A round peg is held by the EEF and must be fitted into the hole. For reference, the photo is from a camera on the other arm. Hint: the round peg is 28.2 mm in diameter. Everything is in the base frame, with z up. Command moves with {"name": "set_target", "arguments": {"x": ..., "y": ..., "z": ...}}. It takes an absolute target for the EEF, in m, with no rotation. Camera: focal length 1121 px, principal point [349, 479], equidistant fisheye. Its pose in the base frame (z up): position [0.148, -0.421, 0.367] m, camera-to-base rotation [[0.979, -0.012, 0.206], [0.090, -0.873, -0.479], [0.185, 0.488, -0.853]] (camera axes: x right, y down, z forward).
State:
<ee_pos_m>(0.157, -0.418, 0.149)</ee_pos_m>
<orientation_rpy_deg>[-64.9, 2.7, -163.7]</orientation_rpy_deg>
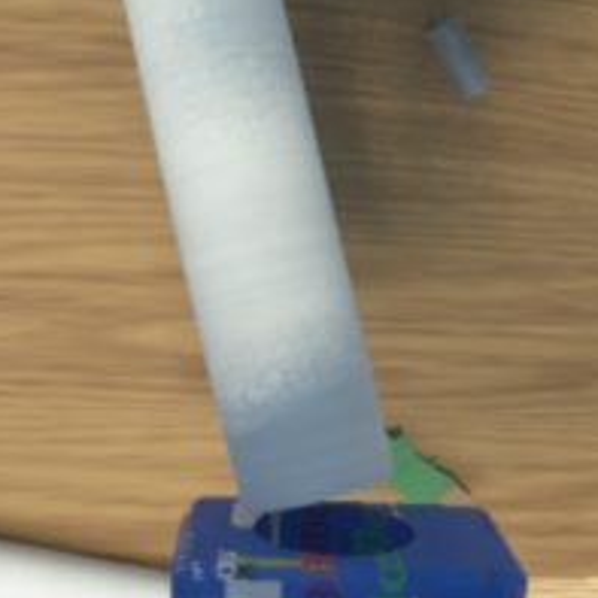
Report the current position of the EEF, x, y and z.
(0.157, -0.418, 0.149)
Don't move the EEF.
{"name": "set_target", "arguments": {"x": 0.157, "y": -0.418, "z": 0.149}}
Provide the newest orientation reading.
[-64.9, 2.7, -163.7]
